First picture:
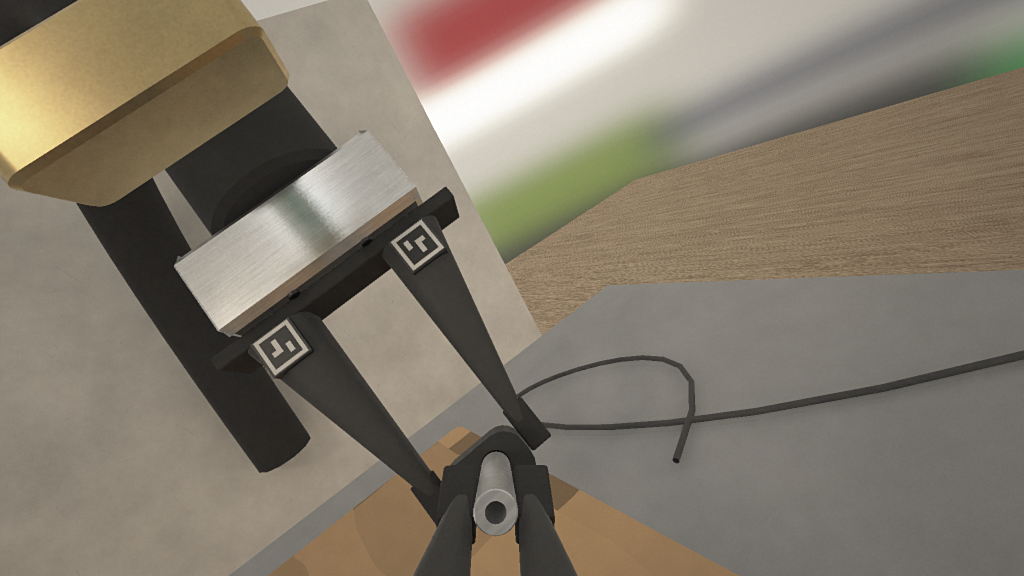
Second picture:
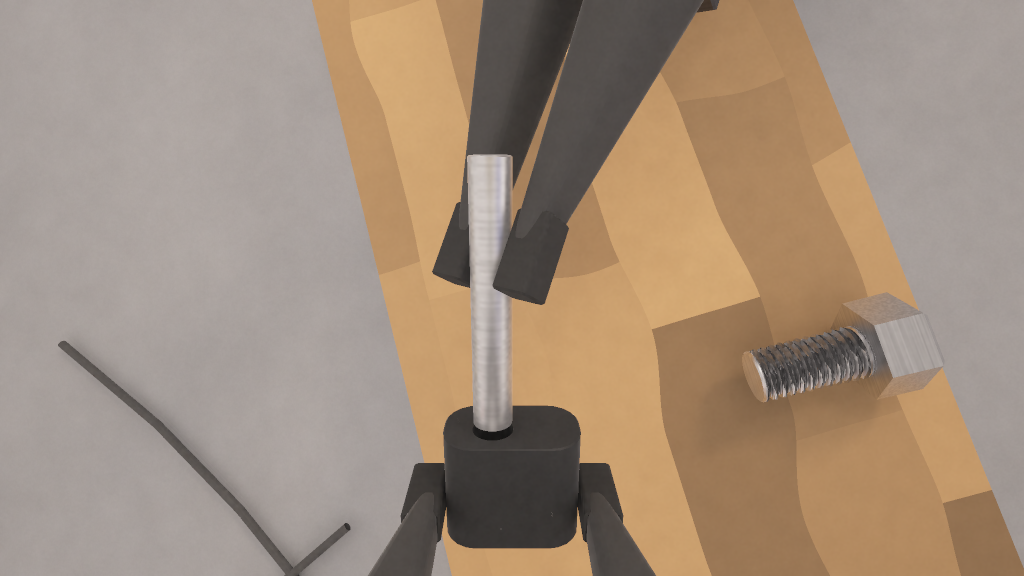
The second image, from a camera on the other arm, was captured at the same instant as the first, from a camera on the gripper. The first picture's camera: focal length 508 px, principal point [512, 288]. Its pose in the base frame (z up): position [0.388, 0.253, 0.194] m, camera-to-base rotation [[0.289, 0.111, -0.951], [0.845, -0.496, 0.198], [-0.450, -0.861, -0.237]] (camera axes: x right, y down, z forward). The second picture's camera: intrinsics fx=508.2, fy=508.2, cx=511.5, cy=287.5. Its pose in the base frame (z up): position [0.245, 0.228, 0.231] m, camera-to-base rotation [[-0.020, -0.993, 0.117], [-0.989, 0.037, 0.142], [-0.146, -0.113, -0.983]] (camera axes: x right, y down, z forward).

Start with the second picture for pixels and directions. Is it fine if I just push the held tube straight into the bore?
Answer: Yes. It's lined up and straight, so push it straight in.
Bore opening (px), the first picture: [496, 465]
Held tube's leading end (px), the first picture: [495, 466]
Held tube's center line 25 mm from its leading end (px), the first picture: [495, 479]
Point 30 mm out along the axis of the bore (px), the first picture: [495, 481]
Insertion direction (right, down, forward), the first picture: [-0.03, 0.19, 0.98]
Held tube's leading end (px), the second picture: [492, 420]
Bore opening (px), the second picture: [492, 429]
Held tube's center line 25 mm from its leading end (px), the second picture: [491, 328]
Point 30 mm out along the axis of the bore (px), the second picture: [491, 317]
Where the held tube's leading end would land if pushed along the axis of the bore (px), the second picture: [492, 429]
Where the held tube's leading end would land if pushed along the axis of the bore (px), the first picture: [496, 465]
